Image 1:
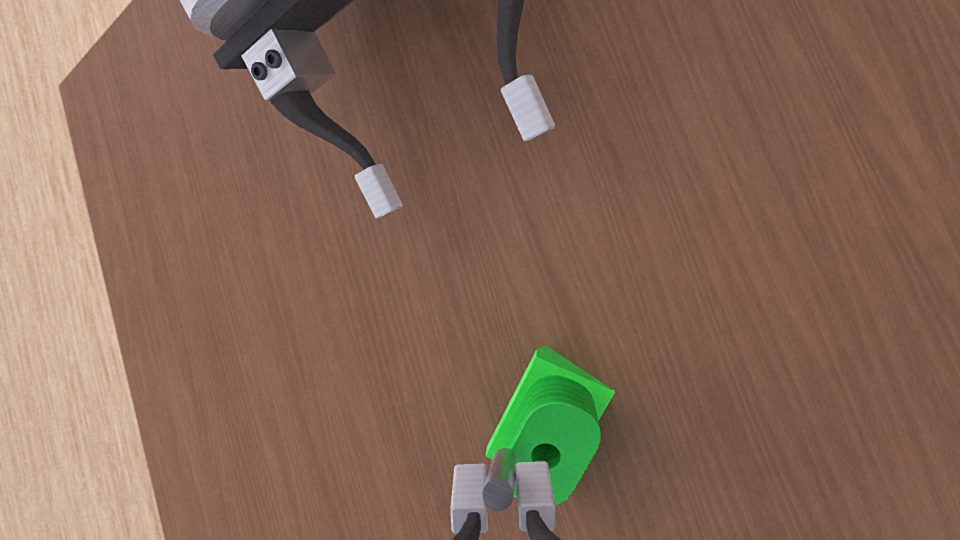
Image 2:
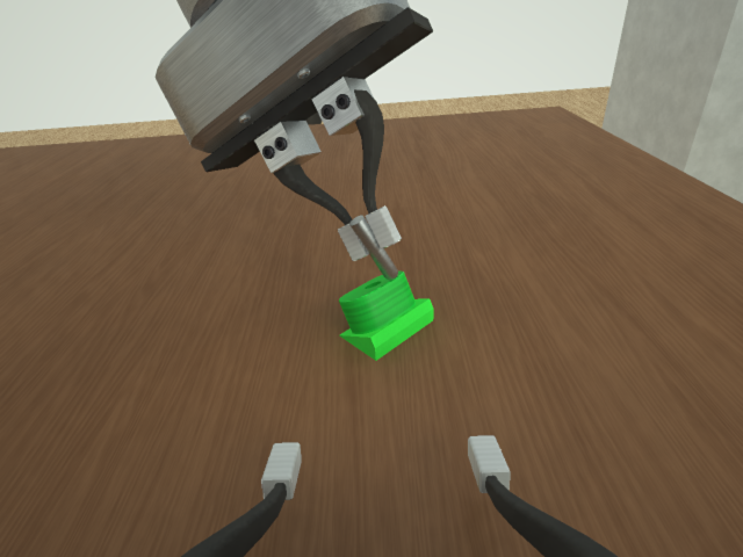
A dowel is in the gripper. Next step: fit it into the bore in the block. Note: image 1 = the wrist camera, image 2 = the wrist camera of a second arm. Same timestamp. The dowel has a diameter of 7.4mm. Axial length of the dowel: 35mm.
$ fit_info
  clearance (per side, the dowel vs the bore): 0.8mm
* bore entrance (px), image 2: [373, 284]
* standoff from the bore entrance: 0.4 mm
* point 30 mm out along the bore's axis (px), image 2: [350, 228]
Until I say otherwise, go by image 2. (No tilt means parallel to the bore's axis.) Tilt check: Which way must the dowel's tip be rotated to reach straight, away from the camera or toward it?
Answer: The tip must be rotated 18° toward the camera.
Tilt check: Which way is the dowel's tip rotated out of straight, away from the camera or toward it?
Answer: The tip is rotated 18° away from the camera.
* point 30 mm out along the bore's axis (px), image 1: [547, 529]
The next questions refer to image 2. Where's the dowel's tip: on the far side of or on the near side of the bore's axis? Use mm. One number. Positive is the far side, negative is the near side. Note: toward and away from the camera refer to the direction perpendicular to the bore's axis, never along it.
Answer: -5.4
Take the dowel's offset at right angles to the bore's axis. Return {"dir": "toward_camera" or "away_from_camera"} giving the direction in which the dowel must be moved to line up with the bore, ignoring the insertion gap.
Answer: {"dir": "away_from_camera"}
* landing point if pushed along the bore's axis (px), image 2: [394, 278]
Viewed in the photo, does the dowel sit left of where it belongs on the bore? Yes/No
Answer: No
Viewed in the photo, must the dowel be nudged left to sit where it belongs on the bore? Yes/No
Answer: Yes
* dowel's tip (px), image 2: [394, 278]
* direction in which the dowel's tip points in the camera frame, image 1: [0.09, 0.10, 0.99]
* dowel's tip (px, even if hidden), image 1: [505, 457]
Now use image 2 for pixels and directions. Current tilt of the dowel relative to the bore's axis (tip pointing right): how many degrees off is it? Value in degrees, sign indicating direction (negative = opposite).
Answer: 11
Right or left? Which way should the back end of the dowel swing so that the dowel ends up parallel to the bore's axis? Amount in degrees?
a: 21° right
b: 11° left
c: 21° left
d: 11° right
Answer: d
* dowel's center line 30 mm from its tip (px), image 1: [499, 488]
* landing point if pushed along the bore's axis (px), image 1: [505, 456]
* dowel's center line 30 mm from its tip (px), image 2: [362, 229]
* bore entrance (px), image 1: [545, 456]
